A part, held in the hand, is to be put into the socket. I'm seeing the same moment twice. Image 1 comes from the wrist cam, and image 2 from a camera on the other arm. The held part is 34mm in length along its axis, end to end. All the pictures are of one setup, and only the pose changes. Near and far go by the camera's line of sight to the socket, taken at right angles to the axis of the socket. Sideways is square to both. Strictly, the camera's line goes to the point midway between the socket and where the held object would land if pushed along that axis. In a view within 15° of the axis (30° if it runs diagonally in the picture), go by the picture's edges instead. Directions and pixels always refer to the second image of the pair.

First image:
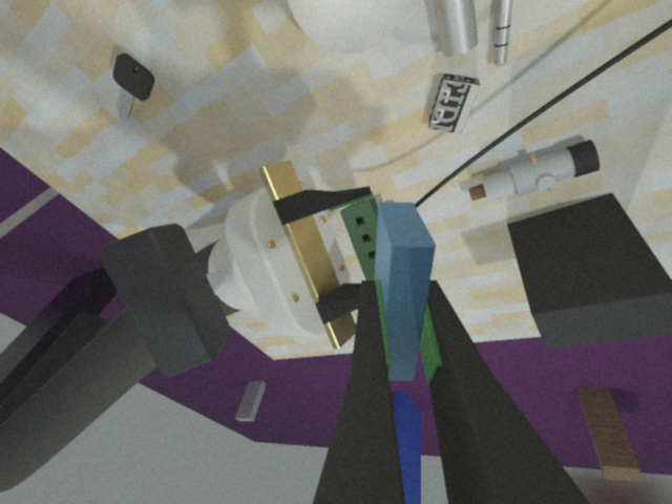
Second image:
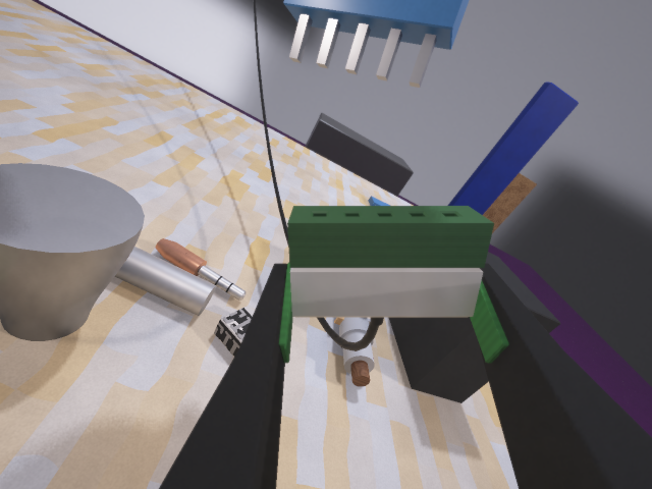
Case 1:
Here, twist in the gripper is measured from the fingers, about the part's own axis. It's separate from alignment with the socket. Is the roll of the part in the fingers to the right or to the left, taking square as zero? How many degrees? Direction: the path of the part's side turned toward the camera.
0°
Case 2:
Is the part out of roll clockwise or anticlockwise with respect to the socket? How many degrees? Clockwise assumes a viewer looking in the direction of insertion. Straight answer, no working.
23° clockwise
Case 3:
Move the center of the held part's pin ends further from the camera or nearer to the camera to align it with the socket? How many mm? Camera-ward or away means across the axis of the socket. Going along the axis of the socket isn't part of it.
13 mm nearer
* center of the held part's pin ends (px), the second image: [351, 71]

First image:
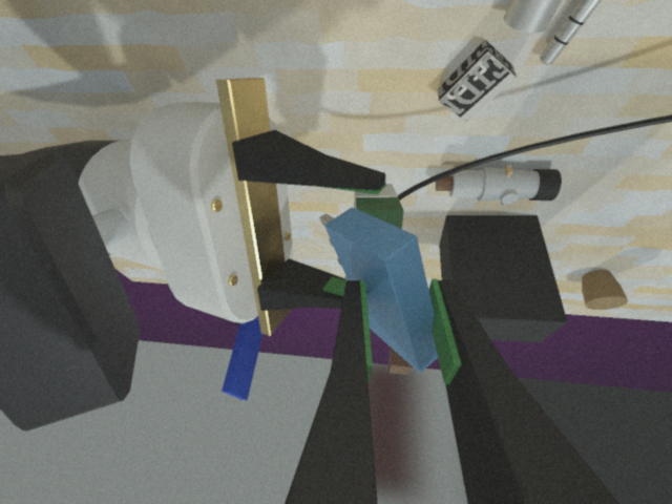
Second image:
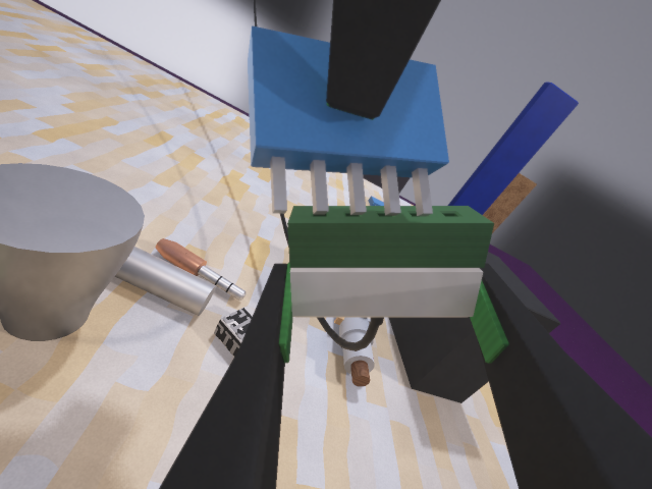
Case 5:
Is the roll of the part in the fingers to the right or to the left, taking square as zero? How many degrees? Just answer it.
21° right
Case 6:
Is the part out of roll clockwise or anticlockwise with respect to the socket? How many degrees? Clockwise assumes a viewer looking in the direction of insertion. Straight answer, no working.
20° anticlockwise
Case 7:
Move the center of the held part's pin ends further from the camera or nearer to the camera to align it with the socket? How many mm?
13 mm further
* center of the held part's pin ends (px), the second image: [358, 213]

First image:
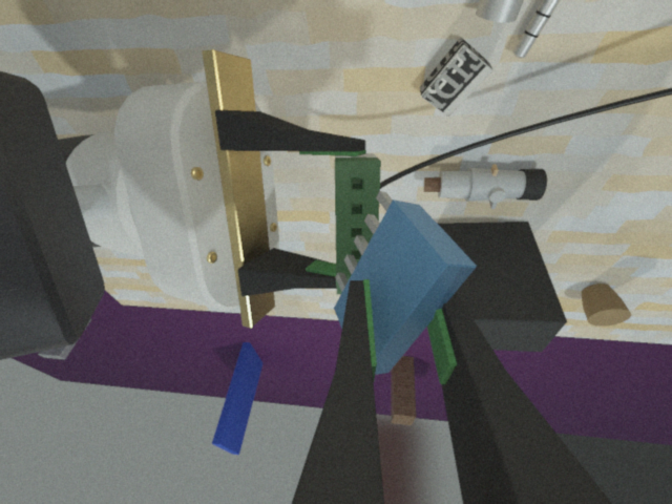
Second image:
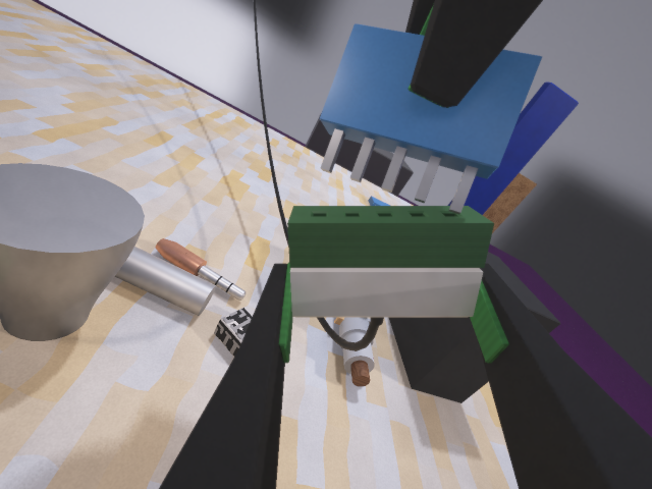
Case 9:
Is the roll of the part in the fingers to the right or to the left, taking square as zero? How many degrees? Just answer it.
24° left
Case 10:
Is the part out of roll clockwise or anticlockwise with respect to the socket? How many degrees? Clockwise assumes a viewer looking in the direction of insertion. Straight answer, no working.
20° clockwise
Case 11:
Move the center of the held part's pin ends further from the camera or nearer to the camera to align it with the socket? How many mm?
0 mm
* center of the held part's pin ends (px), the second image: [386, 190]

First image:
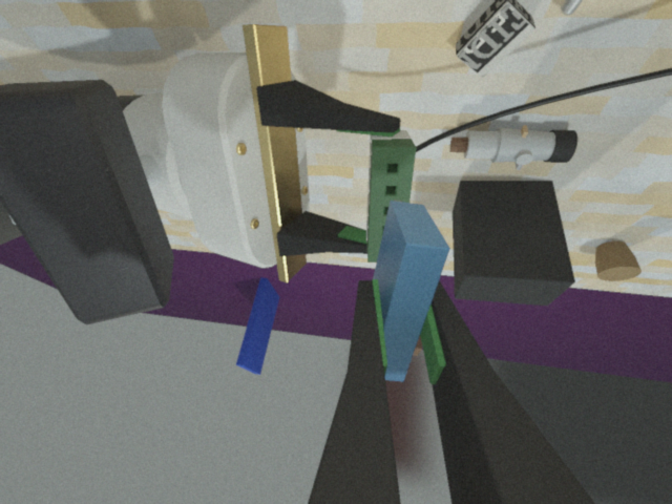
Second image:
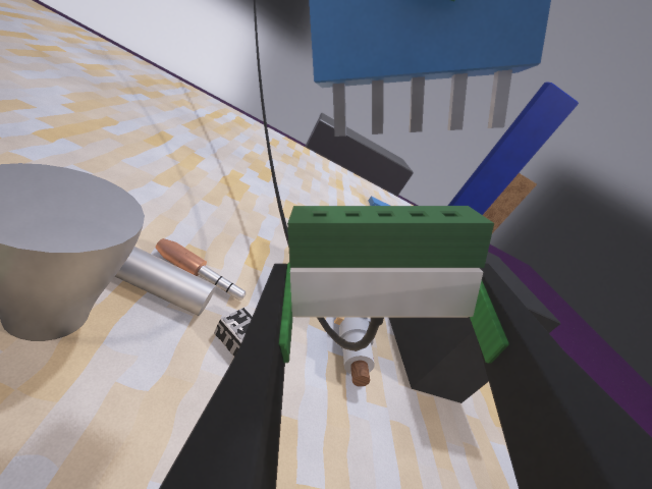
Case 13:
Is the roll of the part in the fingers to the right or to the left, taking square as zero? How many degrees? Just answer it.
8° left
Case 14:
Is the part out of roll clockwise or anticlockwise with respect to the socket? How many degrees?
8° clockwise
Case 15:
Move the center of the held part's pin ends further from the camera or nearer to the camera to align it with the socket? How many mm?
1 mm further
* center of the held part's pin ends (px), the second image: [415, 132]

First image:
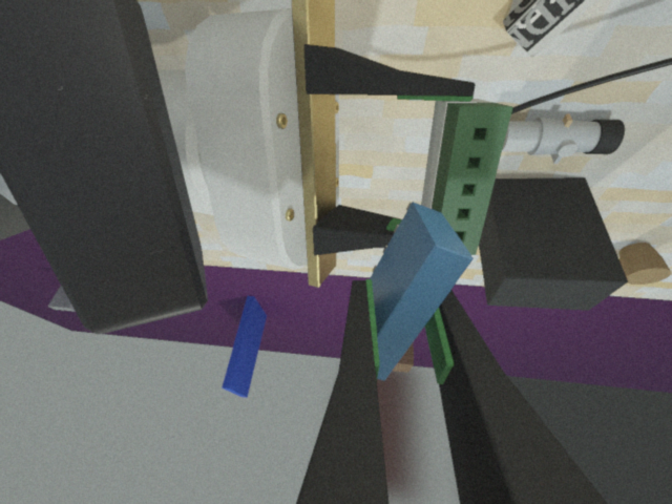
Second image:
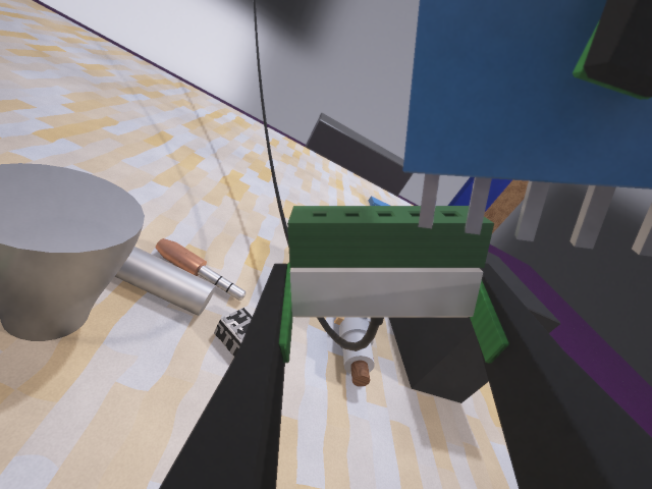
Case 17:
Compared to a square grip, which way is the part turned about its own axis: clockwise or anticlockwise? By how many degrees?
23° clockwise
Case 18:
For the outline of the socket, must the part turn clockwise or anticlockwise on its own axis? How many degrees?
22° anticlockwise
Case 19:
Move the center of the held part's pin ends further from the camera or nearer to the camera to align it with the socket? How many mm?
15 mm further
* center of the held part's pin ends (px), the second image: [523, 237]
